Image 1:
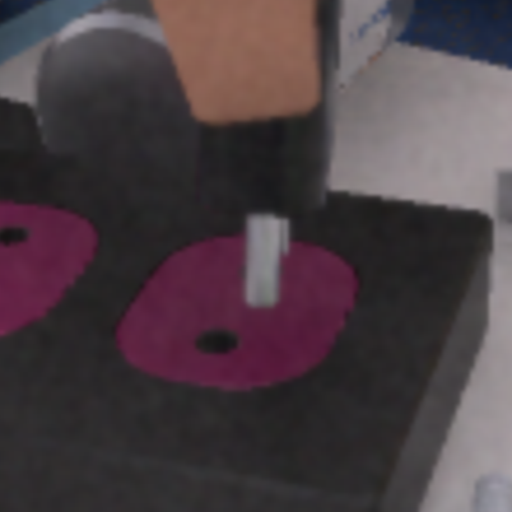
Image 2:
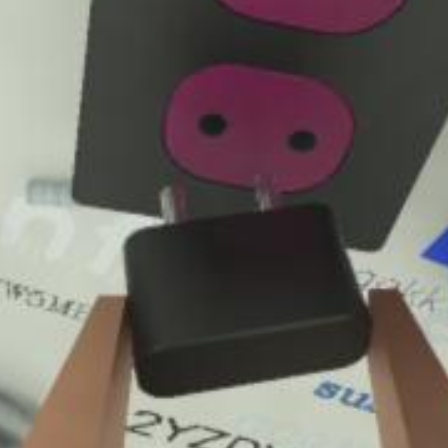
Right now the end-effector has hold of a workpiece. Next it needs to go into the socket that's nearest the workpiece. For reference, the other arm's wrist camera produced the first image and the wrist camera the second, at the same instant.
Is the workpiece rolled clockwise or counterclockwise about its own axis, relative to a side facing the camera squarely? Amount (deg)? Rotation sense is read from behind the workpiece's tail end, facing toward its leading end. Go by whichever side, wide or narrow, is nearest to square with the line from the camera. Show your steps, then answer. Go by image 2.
Across its leading end, its midline runs from (160, 193) to (273, 177)
Square to the camera, that would run from (161, 197) to (273, 172)
So it's rolled about 7° clockwise
=> 7° clockwise
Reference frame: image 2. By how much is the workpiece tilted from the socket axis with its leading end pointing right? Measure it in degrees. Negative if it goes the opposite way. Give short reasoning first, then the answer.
Leading end at (217, 185)
30 mm back along its center line: (244, 303)
If it were straight, that would be at (210, 301)
The difference has a component of 33.2 px right
At about 5.69 px/mm, that's 33.2 / 5.69 = 5.8 mm
Its tail end leans asin(5.8 / 30) = 11° that way, so its leading end points left
=> -11
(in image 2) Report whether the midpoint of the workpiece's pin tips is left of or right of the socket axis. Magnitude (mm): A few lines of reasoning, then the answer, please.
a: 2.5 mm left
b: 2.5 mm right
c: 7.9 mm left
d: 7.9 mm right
Leading end at (217, 185), socket at (257, 133)
Gap along the axis ≈ 10.2 mm
Pushed straight in, it lands at (219, 152)
Its miss has a component of 37.8 px left
Scale that way ≈ 4.77 px/mm
Offset = 37.8 / 4.77 = 7.9 mm
=> c
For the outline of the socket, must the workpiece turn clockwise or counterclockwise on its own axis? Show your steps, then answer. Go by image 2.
Across its leading end, its midline runs from (160, 193) to (273, 177)
Matched to the socket, that would run from (160, 183) to (271, 187)
So it's rolled about 14° counterclockwise
=> Clockwise
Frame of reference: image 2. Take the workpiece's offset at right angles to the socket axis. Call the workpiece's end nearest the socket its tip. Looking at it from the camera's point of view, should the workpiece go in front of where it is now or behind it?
front
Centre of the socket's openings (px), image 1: (239, 304)
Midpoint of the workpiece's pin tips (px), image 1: (267, 276)
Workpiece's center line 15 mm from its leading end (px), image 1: (270, 170)
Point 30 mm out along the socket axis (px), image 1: (230, 117)
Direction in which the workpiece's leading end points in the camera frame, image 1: [-0.05, 0.89, 0.45]
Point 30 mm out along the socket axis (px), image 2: (257, 239)
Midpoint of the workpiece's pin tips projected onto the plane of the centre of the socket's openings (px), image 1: (269, 338)
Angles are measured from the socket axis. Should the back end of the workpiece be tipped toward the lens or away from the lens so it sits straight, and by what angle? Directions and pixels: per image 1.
Toward the lens, 11°
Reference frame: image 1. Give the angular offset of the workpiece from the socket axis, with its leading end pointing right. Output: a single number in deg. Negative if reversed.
-3
